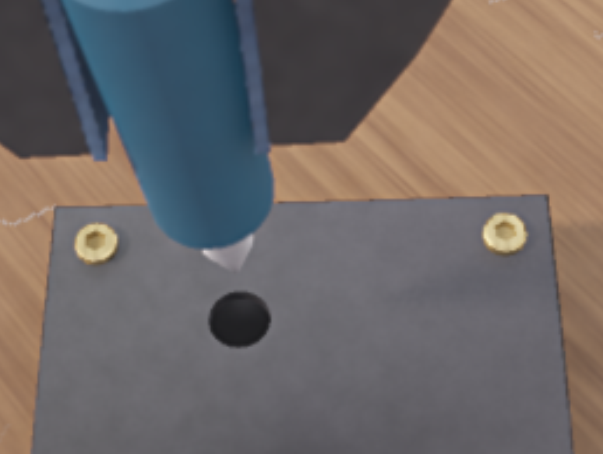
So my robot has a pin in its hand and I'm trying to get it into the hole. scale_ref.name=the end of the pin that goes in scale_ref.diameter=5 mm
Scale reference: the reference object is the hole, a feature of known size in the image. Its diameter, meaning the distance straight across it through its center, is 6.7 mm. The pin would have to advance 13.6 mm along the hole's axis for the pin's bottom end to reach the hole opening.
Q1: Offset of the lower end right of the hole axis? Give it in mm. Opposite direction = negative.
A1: 1
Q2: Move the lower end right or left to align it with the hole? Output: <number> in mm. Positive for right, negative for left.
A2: -1
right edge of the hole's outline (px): (270, 313)
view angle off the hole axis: 25 degrees
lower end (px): (236, 268)
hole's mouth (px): (239, 319)
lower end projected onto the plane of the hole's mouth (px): (247, 326)
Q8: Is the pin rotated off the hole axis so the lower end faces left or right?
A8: right
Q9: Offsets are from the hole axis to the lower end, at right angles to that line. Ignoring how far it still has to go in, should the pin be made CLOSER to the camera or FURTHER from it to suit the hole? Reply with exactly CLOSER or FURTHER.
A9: FURTHER
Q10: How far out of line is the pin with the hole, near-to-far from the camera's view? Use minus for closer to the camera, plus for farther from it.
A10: -1 mm
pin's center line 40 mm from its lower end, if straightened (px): (190, 16)
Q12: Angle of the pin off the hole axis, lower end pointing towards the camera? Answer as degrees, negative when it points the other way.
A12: -4
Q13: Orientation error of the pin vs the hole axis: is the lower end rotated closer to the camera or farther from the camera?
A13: farther
